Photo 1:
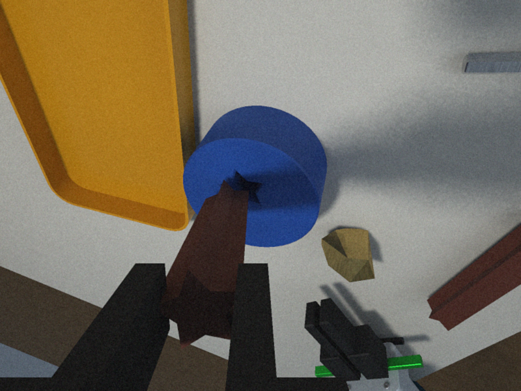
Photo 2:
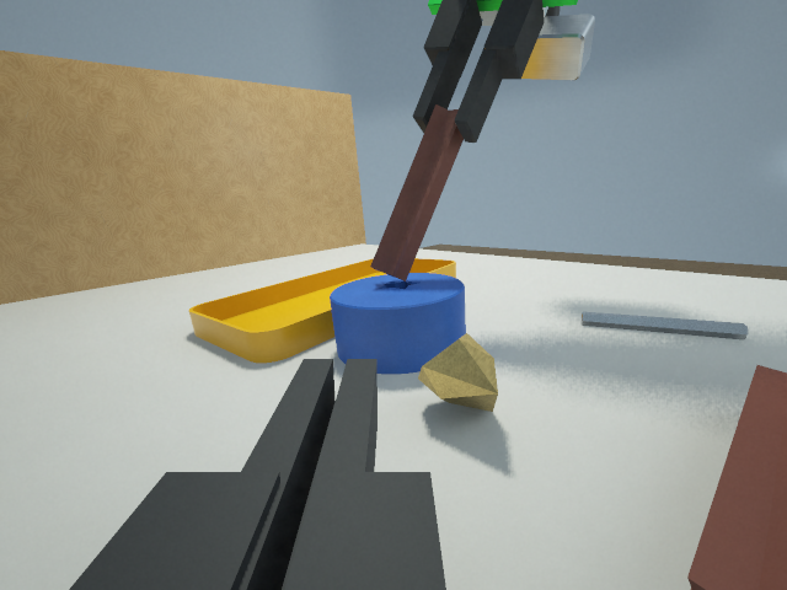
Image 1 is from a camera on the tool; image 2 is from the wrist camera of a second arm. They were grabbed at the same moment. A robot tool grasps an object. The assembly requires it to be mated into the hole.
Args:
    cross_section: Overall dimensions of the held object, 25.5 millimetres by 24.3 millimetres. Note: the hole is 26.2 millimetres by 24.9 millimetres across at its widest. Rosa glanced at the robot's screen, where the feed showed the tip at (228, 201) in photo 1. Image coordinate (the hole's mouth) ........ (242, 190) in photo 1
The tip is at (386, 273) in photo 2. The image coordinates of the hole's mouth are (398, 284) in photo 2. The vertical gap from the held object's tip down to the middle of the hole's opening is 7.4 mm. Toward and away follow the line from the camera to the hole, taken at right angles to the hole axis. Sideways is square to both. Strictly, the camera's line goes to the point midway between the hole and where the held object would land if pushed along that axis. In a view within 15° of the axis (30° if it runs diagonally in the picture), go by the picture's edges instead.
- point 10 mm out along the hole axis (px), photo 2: (396, 269)
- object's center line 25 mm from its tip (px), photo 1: (225, 215)
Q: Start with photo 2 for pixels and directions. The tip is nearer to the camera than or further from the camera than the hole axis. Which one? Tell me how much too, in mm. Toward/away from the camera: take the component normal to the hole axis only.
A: 0.8 mm further
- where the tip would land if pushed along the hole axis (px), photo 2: (387, 284)
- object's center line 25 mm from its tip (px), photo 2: (401, 238)
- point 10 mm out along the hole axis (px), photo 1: (236, 201)
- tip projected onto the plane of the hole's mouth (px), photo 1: (232, 193)
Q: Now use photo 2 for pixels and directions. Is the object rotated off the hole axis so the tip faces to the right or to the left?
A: left
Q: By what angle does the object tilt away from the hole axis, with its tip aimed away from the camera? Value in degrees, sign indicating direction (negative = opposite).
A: -14
